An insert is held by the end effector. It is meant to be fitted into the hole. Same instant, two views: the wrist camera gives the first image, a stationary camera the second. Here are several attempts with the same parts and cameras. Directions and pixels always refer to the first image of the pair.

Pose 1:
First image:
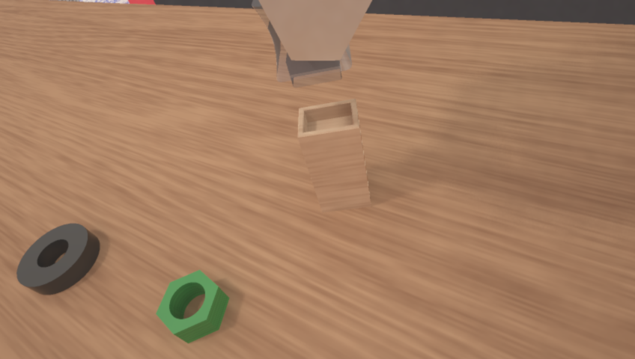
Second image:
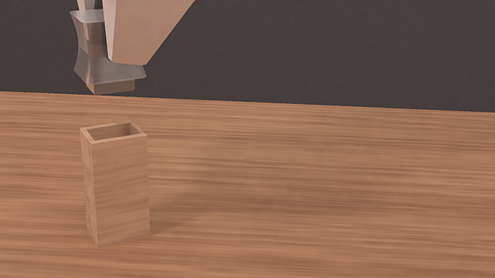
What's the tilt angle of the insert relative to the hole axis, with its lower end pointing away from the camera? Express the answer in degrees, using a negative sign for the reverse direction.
0

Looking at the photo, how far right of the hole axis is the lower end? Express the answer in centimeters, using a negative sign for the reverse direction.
0.00

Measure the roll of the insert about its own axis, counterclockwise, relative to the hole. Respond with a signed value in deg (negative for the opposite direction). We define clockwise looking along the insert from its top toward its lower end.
0

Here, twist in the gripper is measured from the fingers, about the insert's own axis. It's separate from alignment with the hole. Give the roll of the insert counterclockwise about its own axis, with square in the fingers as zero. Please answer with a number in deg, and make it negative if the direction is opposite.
0

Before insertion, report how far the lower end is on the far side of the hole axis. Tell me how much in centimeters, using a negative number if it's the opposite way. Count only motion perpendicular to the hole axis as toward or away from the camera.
0.00
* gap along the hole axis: 1.59 cm

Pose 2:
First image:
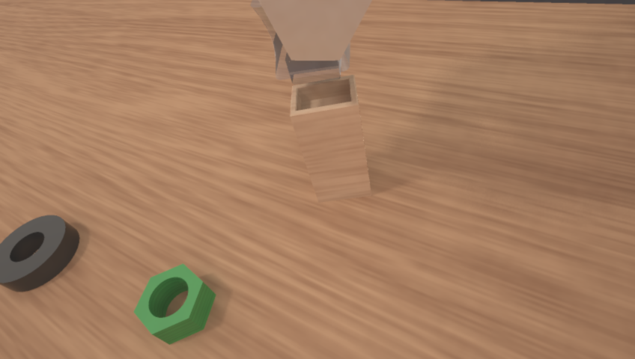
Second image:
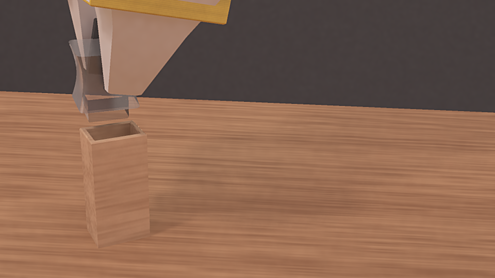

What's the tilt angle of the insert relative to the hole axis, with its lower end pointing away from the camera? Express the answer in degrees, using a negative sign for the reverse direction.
3

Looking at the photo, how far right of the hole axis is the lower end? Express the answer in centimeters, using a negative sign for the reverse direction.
-0.02

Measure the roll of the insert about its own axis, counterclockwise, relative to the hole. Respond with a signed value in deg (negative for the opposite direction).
-4

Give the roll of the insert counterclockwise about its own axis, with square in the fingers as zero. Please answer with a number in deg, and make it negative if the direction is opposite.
-4

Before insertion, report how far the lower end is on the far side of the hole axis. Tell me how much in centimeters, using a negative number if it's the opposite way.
0.52
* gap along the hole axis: 0.43 cm

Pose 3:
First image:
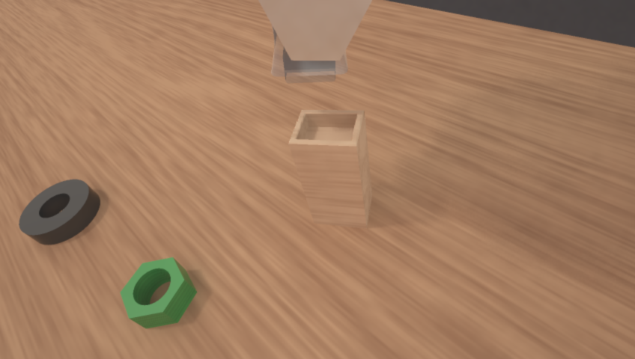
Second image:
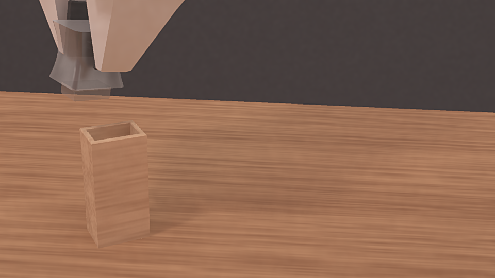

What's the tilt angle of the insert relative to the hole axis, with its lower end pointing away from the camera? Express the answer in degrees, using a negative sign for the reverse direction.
3

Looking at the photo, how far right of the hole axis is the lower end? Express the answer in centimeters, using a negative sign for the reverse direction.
-0.15

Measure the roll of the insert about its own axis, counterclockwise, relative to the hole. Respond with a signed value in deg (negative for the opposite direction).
14

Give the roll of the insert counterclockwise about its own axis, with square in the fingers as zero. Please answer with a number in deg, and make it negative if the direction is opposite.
0

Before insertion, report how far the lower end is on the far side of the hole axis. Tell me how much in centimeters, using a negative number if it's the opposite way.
1.33
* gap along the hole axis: 1.00 cm

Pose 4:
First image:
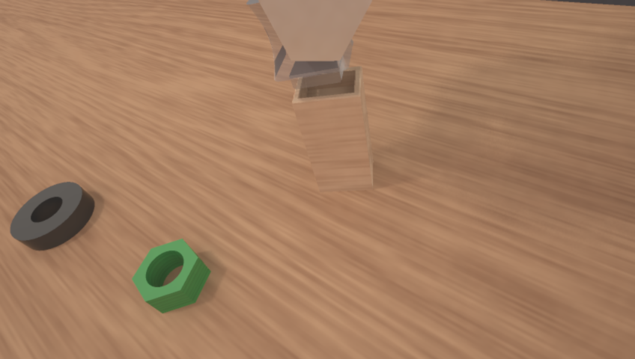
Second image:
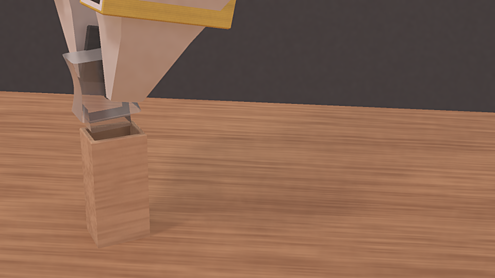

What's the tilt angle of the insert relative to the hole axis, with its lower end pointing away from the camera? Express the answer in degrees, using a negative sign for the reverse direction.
-6

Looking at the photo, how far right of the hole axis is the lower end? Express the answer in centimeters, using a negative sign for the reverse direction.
-0.18

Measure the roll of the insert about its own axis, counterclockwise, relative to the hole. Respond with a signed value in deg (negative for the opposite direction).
-1

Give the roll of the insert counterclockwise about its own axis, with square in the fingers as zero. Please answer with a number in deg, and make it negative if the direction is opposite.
-8

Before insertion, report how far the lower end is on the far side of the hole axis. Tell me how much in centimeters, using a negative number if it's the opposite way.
-0.01
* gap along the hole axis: 0.25 cm

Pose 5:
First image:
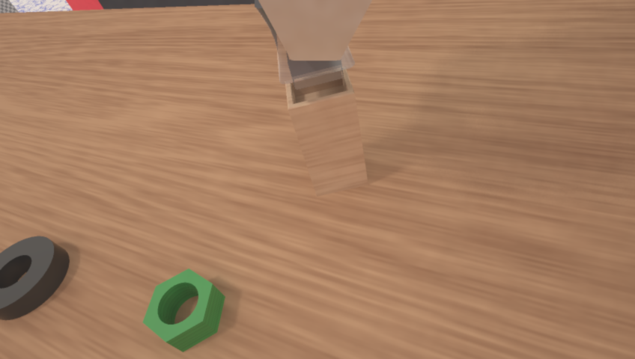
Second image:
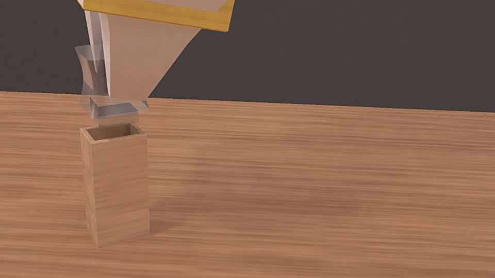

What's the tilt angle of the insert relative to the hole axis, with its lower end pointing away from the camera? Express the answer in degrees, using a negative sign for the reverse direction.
0

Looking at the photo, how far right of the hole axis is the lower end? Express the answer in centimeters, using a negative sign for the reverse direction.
0.07

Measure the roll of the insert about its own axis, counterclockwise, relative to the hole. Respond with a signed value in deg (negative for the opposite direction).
0

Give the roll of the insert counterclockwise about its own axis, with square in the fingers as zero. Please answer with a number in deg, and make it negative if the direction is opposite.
7

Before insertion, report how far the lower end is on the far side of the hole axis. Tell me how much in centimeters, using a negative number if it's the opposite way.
-0.05
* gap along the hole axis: 0.37 cm
